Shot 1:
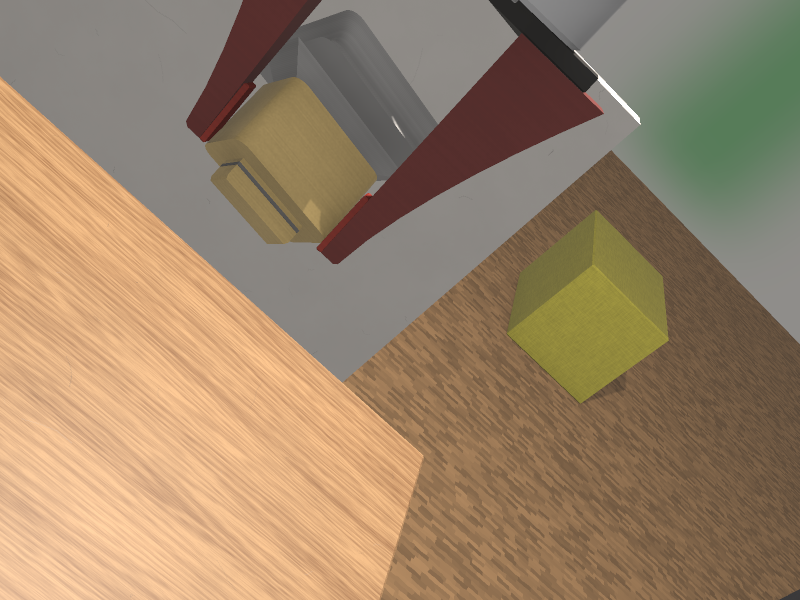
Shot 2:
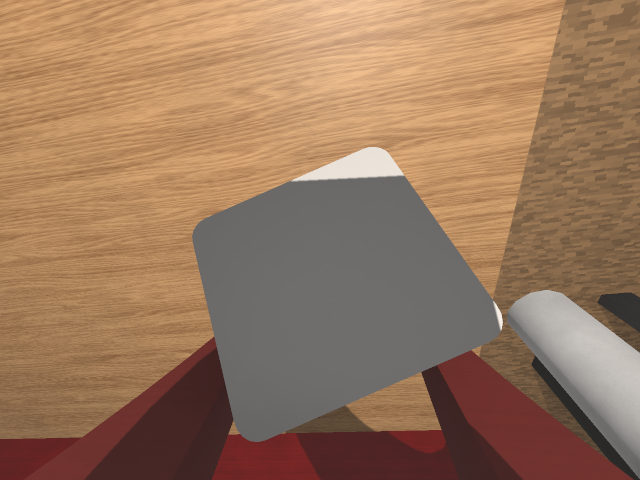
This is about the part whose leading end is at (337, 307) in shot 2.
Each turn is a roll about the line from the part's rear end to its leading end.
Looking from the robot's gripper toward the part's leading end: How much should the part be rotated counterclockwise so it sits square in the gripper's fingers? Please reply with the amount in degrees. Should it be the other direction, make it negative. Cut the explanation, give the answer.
-25
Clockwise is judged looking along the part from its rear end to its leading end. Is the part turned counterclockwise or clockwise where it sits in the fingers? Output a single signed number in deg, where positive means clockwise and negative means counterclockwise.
-25
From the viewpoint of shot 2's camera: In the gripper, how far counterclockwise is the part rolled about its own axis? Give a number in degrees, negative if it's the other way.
25
